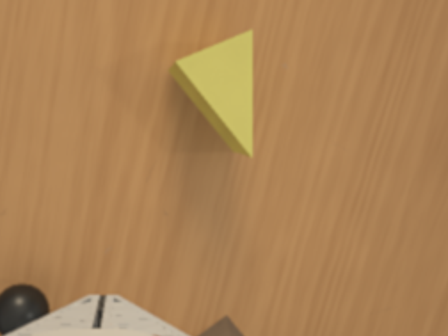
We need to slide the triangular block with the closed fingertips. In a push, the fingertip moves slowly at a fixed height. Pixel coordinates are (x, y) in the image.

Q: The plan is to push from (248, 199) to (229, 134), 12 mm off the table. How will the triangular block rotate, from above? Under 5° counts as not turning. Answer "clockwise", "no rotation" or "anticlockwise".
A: no rotation
